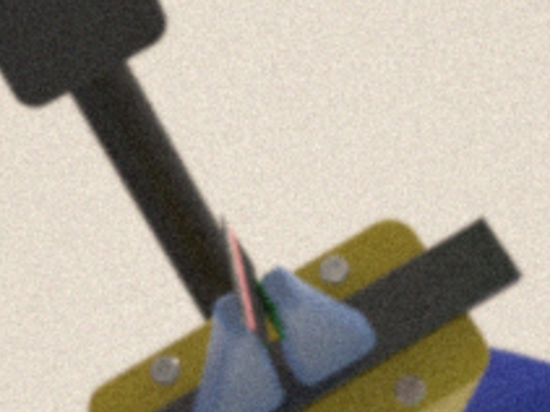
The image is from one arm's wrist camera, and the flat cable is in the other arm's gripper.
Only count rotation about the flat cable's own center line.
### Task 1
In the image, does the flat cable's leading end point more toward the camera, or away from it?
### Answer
toward
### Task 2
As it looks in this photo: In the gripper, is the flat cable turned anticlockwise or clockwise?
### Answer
clockwise
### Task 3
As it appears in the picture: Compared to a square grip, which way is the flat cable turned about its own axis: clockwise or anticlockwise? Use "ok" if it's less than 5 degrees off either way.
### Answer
clockwise
